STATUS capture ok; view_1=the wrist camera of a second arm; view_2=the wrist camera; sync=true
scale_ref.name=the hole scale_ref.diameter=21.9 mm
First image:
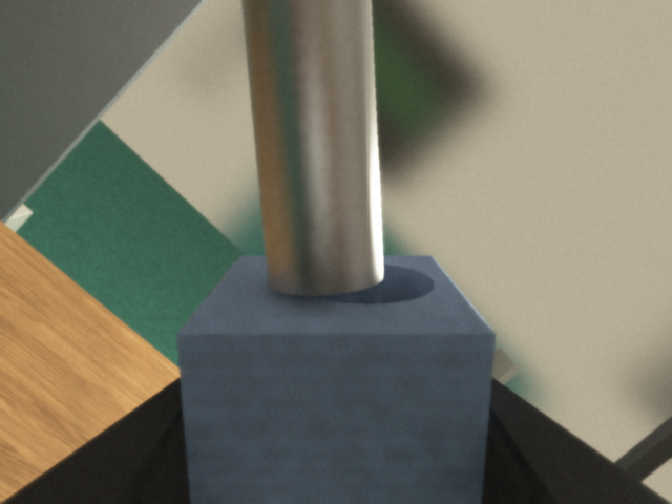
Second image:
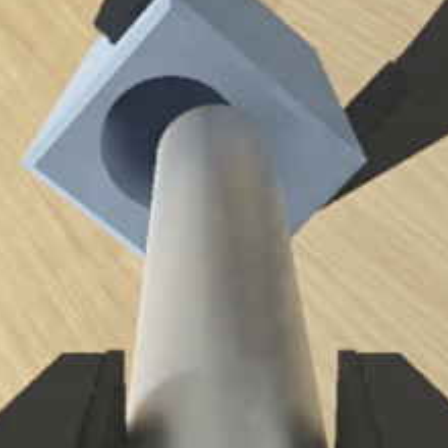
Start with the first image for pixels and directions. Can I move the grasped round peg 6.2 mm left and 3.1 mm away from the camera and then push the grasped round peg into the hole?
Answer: Not yet. That move goes the wrong way. Swing the grasped round peg's rear end 4° right and 2° towards the camera, pivoting on its tip. Shift the grasped round peg 6.2 mm right and 3.1 mm away from the camera. Then slide it straight in.
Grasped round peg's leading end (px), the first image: [325, 278]
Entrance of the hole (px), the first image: [364, 280]
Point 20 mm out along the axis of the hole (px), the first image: [366, 153]
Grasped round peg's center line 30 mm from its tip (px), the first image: [311, 73]
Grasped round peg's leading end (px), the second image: [215, 159]
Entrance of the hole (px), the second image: [172, 145]
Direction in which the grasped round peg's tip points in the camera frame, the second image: [-0.04, -0.36, 0.93]
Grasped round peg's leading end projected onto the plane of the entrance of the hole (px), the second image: [216, 156]
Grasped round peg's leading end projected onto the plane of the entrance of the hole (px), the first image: [325, 286]
